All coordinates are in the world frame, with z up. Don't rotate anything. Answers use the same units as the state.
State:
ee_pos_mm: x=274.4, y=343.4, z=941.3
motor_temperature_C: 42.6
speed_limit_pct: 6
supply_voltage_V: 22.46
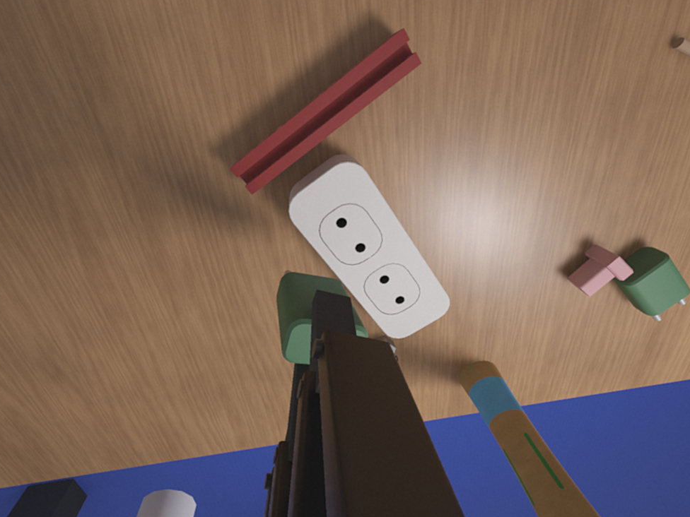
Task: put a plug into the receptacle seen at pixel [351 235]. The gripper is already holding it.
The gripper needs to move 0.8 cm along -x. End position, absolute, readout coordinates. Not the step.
x=266.4, y=343.4, z=941.3
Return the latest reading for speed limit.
6%
